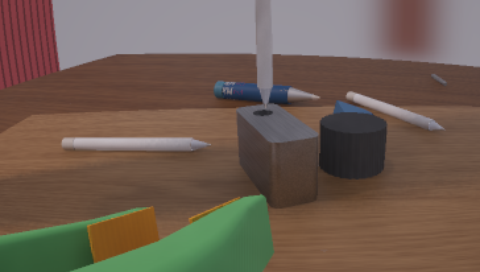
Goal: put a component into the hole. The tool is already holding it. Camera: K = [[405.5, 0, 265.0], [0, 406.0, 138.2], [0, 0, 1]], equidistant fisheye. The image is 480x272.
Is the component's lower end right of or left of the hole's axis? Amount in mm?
right, 1.8 mm
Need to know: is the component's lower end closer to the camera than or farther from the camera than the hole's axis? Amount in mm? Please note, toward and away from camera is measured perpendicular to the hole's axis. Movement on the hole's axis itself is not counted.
Can't tell exactly from this view: somewhere between 1.0 mm closer and 12.0 mm farther. I'd look again from closer, or from another side.
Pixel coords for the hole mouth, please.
[263, 112]
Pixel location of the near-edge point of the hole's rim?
[263, 115]
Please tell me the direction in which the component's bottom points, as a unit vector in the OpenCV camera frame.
[0.02, 0.92, 0.39]
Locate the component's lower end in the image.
[265, 108]
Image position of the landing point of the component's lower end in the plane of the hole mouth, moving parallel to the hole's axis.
[265, 110]
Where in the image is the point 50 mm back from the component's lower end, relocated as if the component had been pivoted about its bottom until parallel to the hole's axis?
[262, 28]
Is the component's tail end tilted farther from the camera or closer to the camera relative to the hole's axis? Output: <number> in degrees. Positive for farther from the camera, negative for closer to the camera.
-3
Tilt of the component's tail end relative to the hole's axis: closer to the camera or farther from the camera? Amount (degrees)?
closer, 3°
